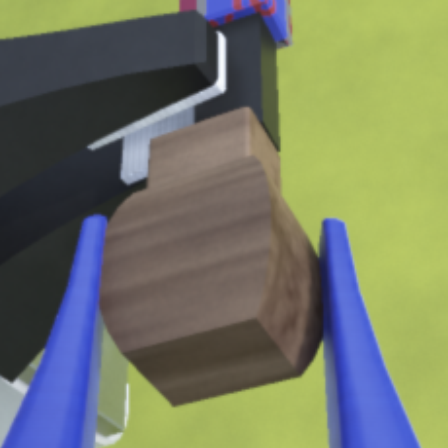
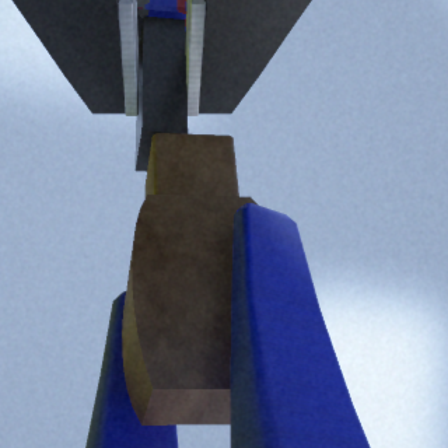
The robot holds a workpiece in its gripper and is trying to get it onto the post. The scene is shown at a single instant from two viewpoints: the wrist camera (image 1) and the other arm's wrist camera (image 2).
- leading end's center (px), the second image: [186, 163]

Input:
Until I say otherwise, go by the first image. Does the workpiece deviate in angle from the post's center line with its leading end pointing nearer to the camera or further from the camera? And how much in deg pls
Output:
1.9° further
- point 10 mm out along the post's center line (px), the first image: [237, 199]

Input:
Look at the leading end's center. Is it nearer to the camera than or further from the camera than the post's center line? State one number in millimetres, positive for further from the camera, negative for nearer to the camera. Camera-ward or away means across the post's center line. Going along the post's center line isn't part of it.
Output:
-2.8

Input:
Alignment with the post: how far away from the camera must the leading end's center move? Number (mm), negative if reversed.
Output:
2.8
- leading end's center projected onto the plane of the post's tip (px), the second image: [186, 148]
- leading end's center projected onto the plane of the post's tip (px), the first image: [215, 134]

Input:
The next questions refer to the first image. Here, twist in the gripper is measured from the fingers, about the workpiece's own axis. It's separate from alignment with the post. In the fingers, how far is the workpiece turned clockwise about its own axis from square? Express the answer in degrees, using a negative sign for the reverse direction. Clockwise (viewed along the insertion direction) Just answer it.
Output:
-25.9
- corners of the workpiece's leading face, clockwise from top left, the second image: [152, 131], [234, 134], [216, 191], [144, 189]
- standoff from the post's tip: 2.8 mm
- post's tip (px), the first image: [237, 146]
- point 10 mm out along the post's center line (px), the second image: [160, 208]
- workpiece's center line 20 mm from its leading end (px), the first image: [213, 257]
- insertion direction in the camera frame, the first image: [0.01, -0.80, 0.60]
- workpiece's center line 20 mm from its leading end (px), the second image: [194, 284]
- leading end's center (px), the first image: [215, 148]
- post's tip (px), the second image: [160, 153]

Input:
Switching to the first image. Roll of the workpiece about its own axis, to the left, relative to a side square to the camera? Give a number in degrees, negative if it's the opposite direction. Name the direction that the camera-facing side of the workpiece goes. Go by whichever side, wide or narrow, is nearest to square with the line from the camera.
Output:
26.0

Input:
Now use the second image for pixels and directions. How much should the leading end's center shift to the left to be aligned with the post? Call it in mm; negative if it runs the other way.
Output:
4.0

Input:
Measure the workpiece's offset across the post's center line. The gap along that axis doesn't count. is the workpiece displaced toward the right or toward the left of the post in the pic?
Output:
toward the right
